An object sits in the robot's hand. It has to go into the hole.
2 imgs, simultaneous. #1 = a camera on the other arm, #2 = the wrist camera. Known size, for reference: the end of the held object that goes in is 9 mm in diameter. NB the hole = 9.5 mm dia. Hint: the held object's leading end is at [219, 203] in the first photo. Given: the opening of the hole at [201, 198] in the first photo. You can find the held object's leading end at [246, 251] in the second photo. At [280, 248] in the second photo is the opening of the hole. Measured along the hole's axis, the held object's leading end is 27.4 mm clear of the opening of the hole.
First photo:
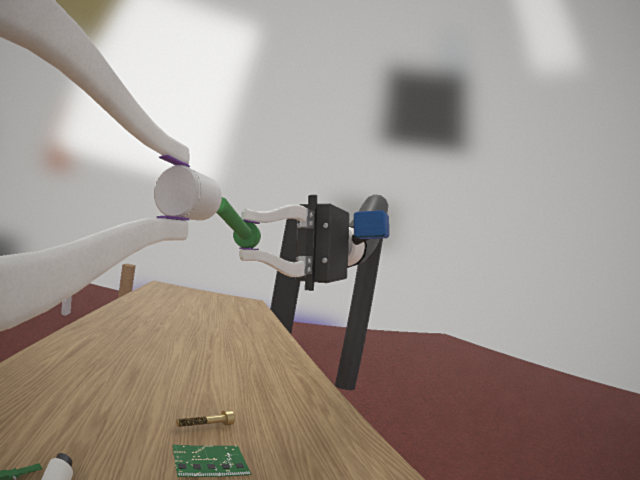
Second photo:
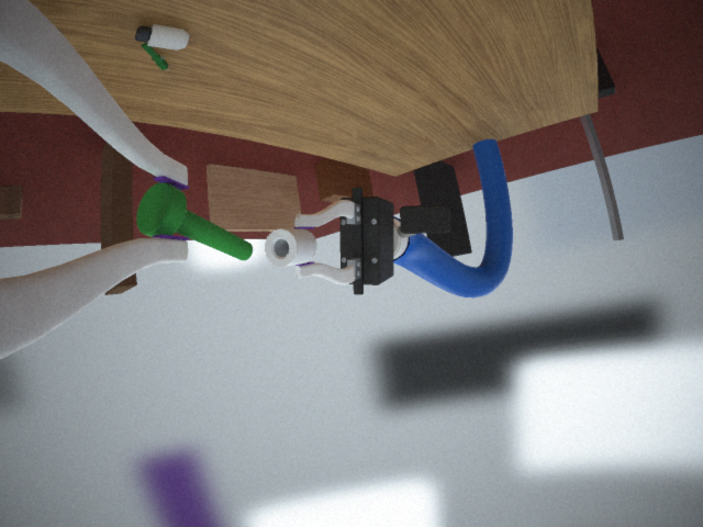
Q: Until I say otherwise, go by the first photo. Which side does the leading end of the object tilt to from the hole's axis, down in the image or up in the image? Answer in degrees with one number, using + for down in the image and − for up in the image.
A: -17.4
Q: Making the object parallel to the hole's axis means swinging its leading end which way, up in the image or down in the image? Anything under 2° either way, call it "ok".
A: down
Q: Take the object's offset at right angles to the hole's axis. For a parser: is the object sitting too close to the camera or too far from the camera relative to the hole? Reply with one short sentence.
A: It is too far from the camera.
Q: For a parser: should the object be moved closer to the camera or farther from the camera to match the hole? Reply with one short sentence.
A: It should be moved closer to the camera.
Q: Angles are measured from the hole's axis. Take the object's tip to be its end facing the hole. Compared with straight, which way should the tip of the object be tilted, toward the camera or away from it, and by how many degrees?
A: Toward the camera, 6.7°
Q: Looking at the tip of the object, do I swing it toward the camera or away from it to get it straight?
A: Toward
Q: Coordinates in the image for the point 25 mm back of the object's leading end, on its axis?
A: [234, 220]
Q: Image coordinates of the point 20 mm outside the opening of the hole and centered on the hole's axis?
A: [217, 202]
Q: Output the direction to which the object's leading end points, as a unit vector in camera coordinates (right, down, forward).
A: [-0.09, -0.31, -0.95]
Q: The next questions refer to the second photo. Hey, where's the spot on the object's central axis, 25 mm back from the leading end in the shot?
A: [211, 235]
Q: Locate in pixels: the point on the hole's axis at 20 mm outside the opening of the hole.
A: [258, 250]
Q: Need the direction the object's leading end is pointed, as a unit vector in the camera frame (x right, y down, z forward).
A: [0.31, 0.23, 0.92]
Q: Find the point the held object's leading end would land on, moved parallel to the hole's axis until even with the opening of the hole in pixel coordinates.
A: [277, 248]
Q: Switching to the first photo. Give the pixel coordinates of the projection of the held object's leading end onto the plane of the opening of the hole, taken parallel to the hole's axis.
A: [197, 197]
